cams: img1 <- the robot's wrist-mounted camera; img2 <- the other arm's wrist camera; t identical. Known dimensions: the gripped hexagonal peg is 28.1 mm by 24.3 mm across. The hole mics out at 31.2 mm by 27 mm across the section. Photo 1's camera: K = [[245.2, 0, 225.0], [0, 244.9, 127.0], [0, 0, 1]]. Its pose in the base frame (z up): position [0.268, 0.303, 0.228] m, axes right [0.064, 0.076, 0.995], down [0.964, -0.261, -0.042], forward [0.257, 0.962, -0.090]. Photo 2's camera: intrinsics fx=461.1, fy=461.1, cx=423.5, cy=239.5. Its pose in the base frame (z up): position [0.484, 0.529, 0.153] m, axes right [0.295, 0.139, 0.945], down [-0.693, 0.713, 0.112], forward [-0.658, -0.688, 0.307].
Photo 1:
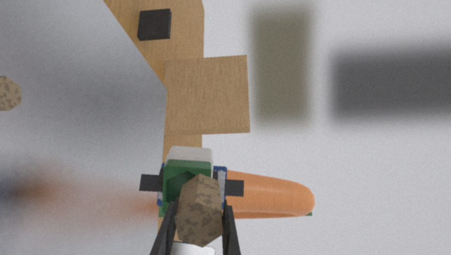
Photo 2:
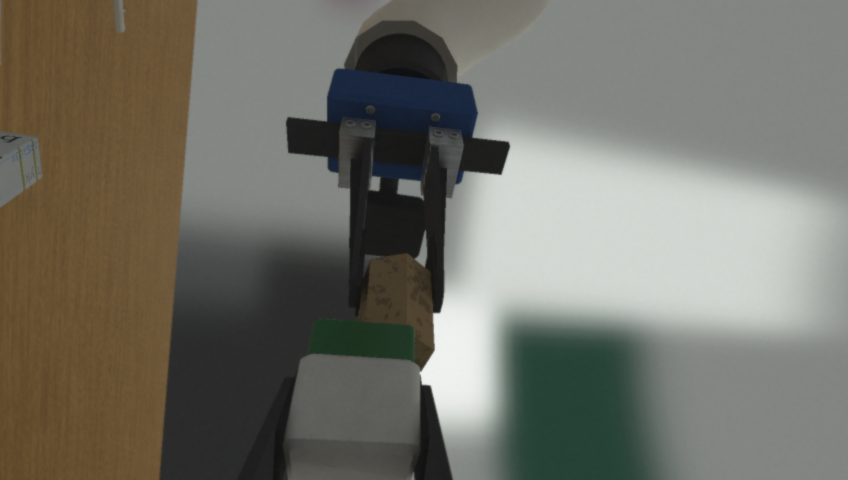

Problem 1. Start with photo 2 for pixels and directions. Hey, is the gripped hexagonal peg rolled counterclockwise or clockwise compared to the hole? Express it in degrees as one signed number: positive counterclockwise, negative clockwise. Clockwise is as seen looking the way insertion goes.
11
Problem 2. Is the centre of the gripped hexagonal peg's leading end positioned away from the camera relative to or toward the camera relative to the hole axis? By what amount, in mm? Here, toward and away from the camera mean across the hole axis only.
Away, 1 mm
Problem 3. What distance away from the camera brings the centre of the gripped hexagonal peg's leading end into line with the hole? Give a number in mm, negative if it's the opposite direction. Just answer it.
-1
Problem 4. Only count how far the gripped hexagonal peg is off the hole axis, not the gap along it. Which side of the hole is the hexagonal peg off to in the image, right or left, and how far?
Right, 11 mm
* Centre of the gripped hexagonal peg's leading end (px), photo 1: (202, 192)
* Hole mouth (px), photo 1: (186, 191)
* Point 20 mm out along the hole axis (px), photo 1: (183, 208)
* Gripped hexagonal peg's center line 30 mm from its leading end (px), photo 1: (199, 219)
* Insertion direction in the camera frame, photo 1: [-0.06, -0.24, 0.97]
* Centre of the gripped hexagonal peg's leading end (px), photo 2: (394, 355)
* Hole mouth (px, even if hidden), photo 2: (362, 353)
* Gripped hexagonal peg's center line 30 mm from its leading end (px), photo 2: (395, 288)
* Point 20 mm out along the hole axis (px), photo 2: (366, 306)
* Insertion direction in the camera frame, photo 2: [0.01, 0.68, -0.73]
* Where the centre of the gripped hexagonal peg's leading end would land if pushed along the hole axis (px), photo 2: (394, 356)
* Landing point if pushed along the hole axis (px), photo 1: (202, 192)
